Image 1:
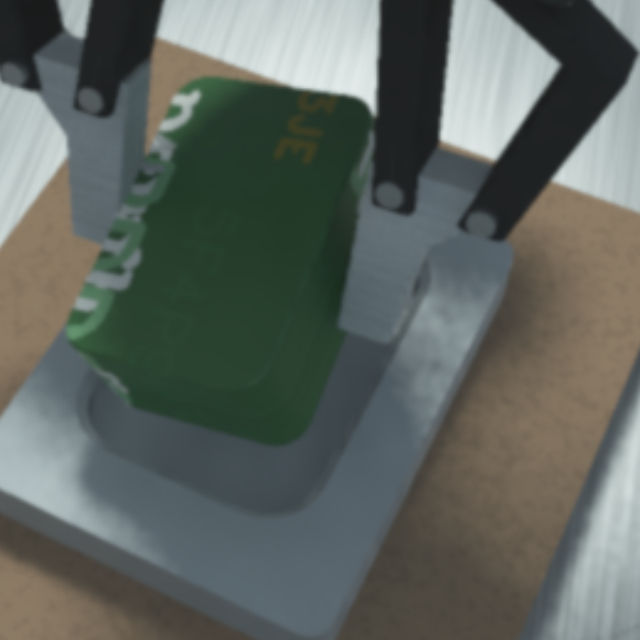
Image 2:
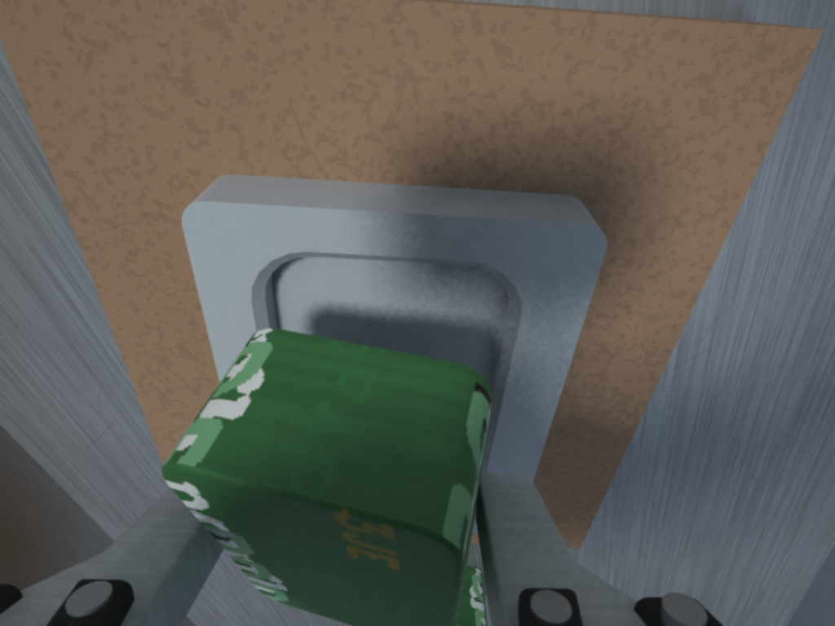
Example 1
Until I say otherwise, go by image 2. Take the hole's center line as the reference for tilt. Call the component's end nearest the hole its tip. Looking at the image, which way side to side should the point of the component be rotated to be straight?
Left
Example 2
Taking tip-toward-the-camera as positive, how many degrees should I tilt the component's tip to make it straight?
-12 degrees
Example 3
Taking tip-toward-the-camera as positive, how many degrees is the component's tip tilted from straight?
12 degrees
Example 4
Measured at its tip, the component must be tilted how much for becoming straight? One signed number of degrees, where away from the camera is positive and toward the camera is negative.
+12°
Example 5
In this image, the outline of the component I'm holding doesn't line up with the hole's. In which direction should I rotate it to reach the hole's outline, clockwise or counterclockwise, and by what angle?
Clockwise, 4°.
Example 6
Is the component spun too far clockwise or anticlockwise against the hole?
anticlockwise
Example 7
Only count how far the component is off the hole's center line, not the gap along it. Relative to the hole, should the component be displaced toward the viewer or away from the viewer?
Away from the viewer
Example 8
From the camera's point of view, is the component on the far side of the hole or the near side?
The near side
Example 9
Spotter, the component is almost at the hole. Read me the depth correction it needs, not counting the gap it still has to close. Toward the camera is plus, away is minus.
-1.9 mm
